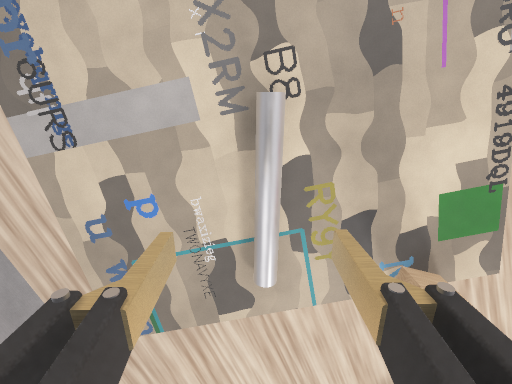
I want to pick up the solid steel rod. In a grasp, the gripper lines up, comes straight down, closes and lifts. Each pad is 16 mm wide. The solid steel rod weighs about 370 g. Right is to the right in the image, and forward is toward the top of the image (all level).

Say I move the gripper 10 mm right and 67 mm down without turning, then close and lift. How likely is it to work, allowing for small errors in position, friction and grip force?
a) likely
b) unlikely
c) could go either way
b

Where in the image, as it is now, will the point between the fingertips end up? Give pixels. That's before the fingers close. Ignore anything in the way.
[267, 197]

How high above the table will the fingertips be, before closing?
22 mm

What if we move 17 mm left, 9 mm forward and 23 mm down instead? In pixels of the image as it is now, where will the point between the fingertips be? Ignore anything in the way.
[221, 209]

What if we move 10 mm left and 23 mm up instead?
[229, 276]

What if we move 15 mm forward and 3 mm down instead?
[253, 213]

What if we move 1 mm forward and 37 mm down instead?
[253, 212]
